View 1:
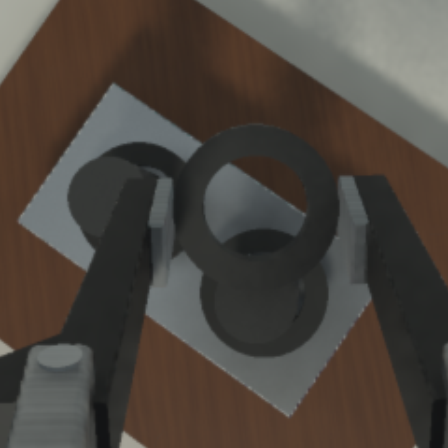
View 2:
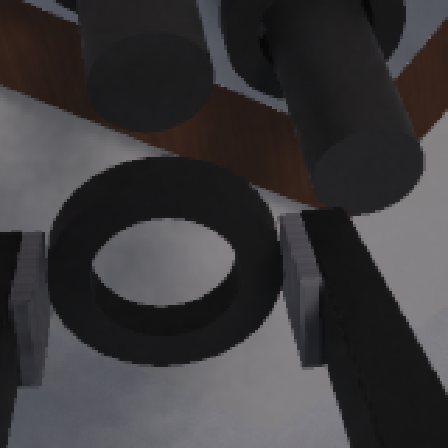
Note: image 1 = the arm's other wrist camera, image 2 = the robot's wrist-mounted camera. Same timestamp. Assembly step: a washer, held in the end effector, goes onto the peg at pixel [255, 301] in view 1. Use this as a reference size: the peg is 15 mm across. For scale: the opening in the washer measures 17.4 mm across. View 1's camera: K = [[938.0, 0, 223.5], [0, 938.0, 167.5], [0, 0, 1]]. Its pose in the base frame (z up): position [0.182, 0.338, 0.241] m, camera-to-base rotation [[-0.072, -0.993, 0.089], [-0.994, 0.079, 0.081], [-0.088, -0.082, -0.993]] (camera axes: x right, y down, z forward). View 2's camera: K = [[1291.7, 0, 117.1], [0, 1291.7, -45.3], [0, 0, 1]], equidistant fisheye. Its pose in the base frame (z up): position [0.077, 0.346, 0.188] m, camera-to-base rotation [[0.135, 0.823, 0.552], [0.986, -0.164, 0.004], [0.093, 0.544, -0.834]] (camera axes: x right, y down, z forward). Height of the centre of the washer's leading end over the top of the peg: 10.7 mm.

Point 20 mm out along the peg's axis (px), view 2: [172, 202]
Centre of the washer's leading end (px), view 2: [163, 250]
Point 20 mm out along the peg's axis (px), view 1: [249, 309]

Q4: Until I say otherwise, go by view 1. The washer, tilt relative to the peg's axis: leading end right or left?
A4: Left

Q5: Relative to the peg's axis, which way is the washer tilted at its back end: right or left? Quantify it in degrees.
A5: Right, 4°
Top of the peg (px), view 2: [151, 83]
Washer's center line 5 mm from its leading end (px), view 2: [165, 276]
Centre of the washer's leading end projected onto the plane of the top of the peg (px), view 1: [258, 207]
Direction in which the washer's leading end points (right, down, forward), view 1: [0.01, -0.08, 1.00]

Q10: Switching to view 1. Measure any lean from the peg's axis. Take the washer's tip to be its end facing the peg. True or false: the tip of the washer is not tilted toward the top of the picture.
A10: False

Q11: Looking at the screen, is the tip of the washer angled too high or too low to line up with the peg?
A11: Too high
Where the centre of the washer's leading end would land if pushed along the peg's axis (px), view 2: [153, 188]
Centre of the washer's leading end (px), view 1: [255, 204]

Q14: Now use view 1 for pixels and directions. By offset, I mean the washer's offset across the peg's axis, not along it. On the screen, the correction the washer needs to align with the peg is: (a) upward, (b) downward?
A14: (b) downward

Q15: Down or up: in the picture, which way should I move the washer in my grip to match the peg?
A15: down
